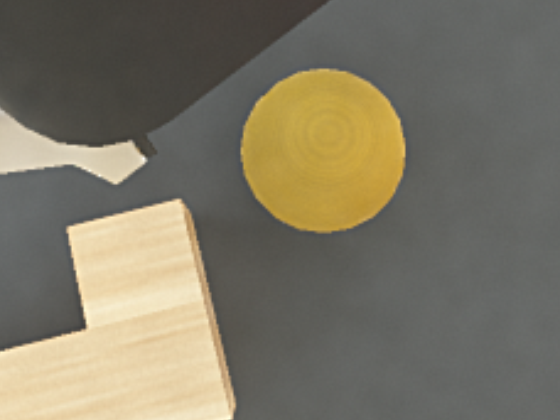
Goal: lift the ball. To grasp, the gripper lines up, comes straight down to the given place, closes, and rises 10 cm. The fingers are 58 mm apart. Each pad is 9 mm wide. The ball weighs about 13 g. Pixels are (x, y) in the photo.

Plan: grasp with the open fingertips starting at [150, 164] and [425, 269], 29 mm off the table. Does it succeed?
No.
